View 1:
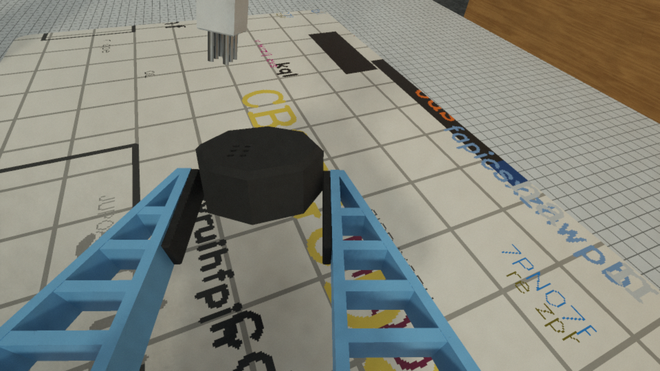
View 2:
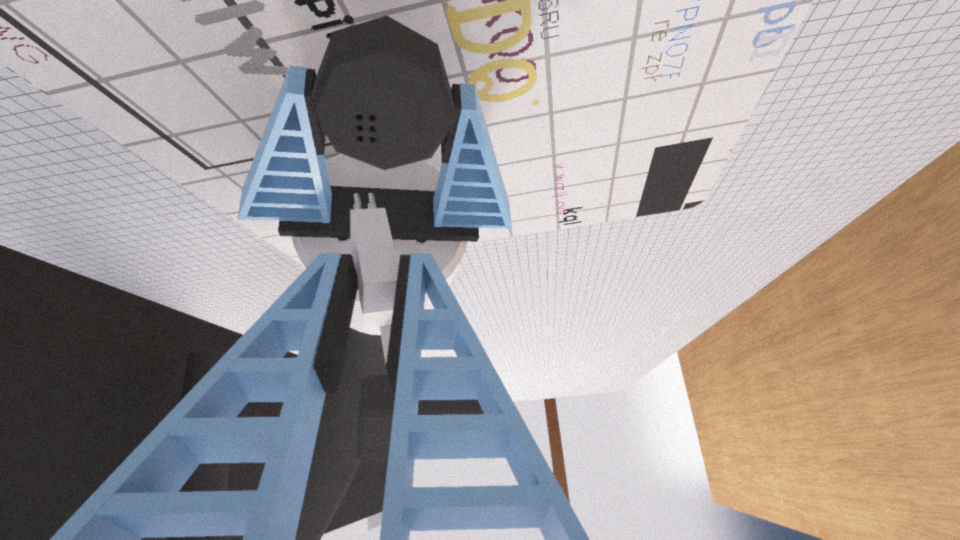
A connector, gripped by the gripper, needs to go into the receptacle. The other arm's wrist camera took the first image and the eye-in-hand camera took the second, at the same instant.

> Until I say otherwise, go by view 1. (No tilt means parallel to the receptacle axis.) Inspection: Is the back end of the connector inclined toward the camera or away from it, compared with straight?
The back end is inclined 5° toward the camera.

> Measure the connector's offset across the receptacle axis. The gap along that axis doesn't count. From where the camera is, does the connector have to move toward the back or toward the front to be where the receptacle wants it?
back

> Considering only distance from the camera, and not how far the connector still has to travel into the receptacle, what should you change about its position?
Move it farther from the camera

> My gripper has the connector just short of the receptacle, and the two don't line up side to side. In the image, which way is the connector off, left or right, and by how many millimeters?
Left, 1.2 mm

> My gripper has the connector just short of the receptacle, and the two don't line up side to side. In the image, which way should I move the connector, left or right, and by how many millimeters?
Right, 1.2 mm

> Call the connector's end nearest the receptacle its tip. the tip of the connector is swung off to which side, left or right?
left
